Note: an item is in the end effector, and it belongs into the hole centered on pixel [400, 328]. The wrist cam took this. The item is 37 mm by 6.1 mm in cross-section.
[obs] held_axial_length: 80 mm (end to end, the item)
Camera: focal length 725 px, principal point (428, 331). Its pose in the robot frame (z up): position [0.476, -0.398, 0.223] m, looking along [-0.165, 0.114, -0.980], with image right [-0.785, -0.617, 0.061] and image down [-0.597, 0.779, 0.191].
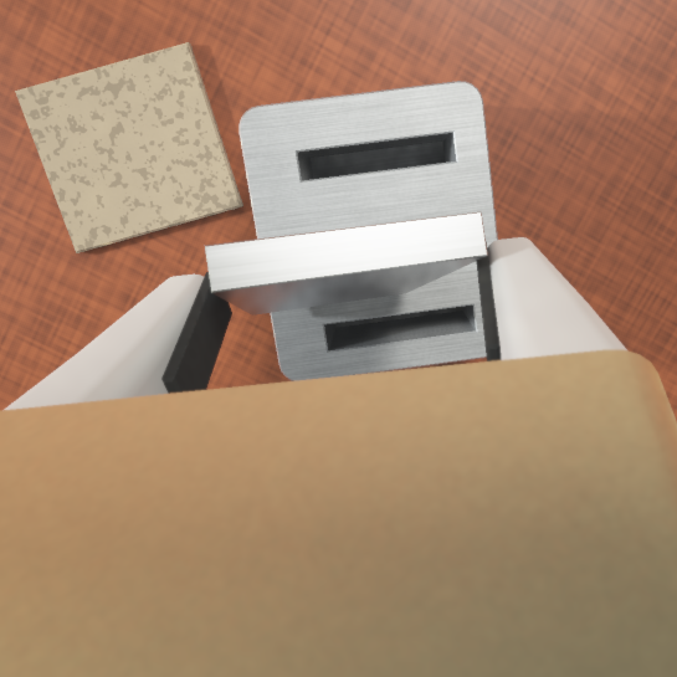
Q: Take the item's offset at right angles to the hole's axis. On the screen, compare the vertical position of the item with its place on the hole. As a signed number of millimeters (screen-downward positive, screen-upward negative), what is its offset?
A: -9.9 mm
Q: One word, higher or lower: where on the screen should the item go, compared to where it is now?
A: lower
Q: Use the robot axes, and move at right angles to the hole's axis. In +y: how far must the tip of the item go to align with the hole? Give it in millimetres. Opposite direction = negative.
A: -3.0
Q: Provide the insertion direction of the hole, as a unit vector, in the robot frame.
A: [0.00, 0.00, -1.00]
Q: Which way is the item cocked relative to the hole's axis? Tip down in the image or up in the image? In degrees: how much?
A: 11.7° down
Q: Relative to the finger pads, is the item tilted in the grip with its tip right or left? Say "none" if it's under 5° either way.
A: left
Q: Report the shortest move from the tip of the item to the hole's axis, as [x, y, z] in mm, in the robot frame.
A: [-19.9, -3.0, 0.0]
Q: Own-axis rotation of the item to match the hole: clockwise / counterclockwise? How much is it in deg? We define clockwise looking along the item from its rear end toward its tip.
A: 0.0°
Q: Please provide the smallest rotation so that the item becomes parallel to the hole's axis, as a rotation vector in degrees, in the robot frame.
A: [-13, -2, 0]
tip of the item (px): (328, 291)
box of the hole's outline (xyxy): [324, 305, 476, 351]
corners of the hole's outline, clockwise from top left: (324, 325), (473, 305), (476, 331), (328, 351)
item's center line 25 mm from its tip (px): (332, 283)
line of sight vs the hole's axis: 10.8°
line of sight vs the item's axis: 4.5°
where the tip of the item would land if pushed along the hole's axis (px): (329, 289)
